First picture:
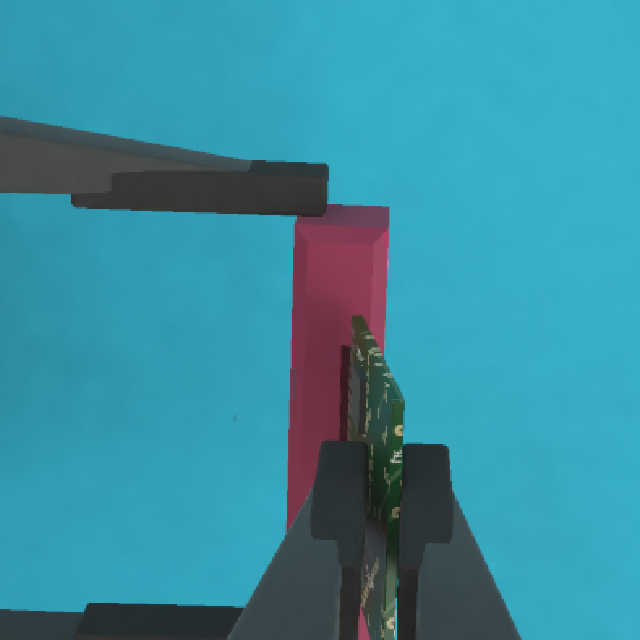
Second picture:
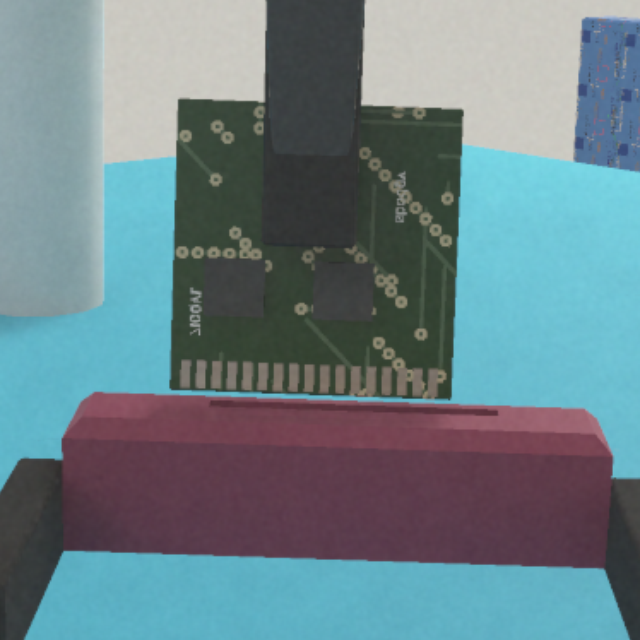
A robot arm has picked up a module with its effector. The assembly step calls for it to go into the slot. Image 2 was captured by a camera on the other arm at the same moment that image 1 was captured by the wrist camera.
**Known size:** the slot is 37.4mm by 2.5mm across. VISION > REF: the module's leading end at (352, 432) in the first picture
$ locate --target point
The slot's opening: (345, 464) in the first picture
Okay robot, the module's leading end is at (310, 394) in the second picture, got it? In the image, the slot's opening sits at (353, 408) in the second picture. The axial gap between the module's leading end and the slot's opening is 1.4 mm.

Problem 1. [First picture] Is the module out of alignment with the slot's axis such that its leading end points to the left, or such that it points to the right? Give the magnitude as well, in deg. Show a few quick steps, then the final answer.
Leading end at (352, 432)
30 mm back along its center line: (383, 515)
If it were straight, that would be at (343, 515)
The difference has a component of 39.5 px to the right
At about 7.75 px/mm, that's 39.5 / 7.75 = 5.1 mm
Its rear end leans asin(5.1 / 30) = 10° that way, so its leading end points to the left
So: 10 degrees left
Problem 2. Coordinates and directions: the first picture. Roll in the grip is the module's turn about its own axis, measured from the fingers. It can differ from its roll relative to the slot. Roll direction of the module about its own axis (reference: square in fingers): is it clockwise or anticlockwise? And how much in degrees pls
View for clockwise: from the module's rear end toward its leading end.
0 degrees
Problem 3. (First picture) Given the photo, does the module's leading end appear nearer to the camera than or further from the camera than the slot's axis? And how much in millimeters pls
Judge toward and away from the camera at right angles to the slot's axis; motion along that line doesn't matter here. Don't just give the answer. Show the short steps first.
The first picture: leading end at (352, 432), slot at (345, 464)
The second picture: leading end at (310, 394), slot at (353, 408)
Let g be the gap along the axis, d the offset away from the first picture's camera, and s the offset to the right in the first picture
s ≈ 0.5 mm
In the first picture it looks -4.8 mm out along the axis: 0.37 g + 0.93 d = -4.8
In the second picture it looks 1.6 mm out along the axis: 0.94 g - 0.02 d + 0.33 s = 1.6
Solving: g = 1.4 mm, d = -5.7 mm
So: 5.7 mm nearer
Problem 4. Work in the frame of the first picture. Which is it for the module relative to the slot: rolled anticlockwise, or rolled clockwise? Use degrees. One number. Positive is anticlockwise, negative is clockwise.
0
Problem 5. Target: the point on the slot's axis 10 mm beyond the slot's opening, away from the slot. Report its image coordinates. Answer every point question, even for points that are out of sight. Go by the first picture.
(342, 491)
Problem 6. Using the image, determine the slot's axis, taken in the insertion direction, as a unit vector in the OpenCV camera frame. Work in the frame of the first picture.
[-0.02, -0.20, 0.98]
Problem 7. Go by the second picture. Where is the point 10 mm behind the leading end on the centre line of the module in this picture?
(313, 317)
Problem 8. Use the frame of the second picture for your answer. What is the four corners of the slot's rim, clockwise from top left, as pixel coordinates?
(210, 400), (497, 409), (498, 416), (208, 406)
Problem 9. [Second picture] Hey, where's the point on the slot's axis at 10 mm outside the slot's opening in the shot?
(356, 334)
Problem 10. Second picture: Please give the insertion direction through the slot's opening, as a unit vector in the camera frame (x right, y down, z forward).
[-0.03, 0.97, 0.25]
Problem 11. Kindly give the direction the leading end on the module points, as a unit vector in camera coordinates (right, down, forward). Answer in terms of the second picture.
[-0.04, 1.00, 0.08]
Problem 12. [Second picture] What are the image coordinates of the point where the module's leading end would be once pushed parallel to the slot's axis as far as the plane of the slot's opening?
(310, 404)
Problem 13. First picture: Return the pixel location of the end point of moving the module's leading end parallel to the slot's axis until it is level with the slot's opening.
(352, 429)
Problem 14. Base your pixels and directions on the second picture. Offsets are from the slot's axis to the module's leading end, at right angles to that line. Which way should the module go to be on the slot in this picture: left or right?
right
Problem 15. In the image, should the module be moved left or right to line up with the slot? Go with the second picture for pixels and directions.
Right
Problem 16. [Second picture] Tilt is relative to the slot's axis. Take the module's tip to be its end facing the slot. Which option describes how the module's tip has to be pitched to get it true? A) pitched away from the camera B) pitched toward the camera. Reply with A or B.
A
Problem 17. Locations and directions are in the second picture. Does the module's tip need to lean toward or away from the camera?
It needs to lean away from the camera.
